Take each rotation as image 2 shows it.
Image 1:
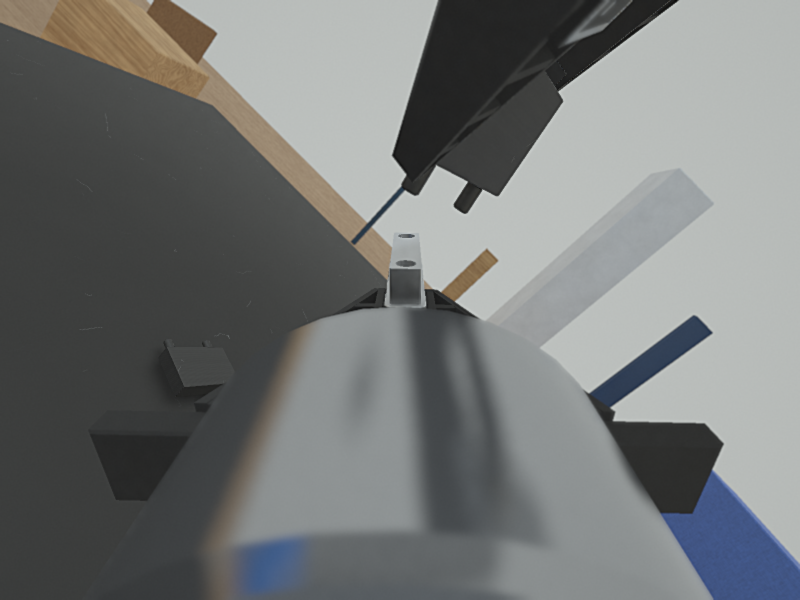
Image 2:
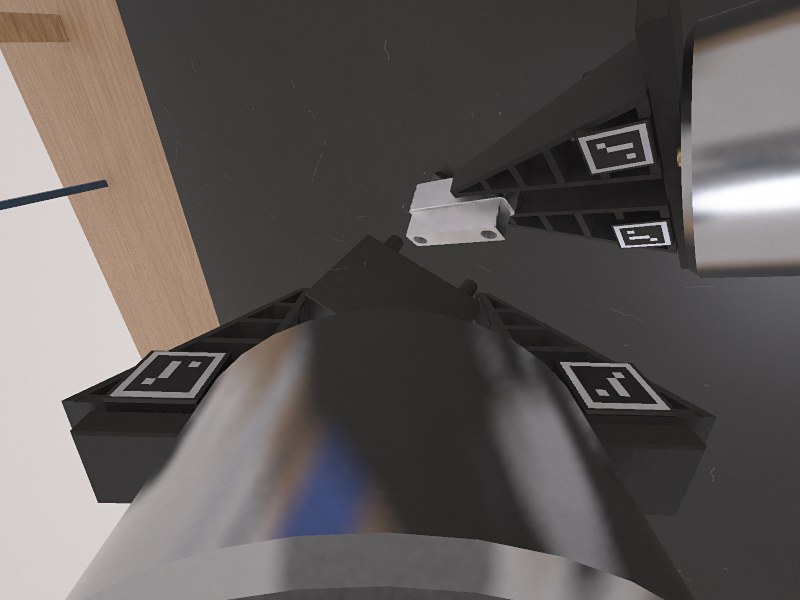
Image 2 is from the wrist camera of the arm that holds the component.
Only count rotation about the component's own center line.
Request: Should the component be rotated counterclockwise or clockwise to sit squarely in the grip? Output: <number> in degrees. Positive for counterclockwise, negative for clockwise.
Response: 12.7
